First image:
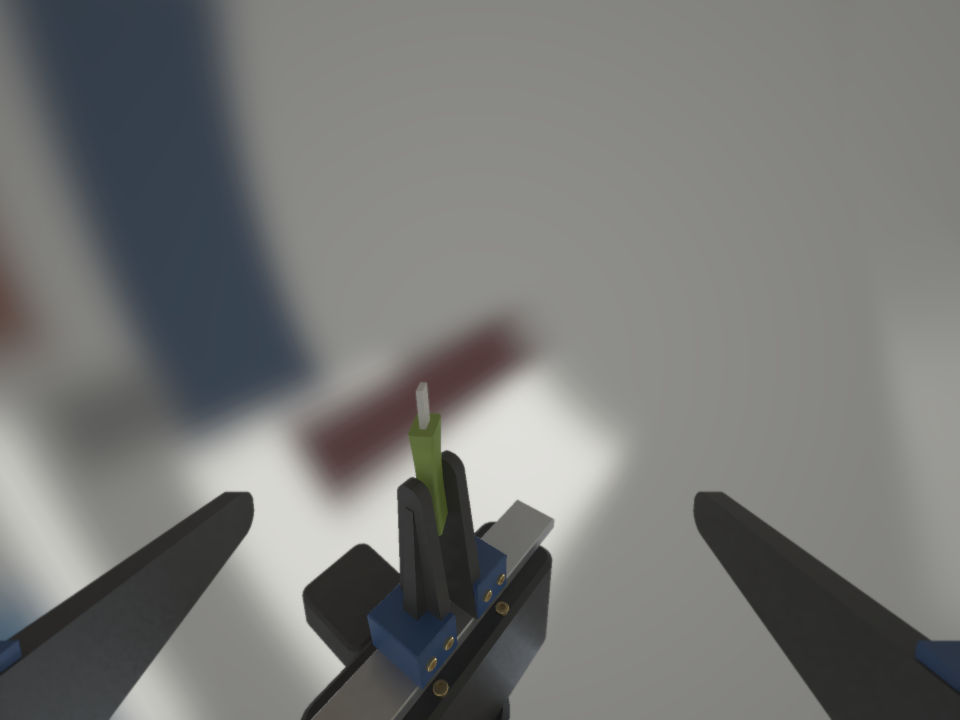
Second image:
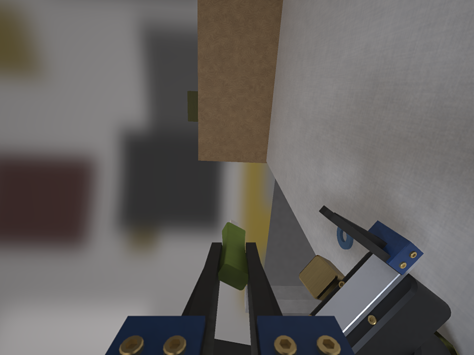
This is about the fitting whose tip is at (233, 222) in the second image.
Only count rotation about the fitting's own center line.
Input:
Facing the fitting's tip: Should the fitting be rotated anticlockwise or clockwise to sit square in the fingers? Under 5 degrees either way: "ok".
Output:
Clockwise
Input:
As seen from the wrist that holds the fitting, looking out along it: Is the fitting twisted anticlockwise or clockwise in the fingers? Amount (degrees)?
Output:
30 degrees clockwise
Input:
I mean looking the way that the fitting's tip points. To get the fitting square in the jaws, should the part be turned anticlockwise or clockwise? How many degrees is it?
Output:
30 degrees anticlockwise
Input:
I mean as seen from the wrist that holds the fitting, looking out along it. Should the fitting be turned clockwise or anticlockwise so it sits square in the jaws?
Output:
Anticlockwise
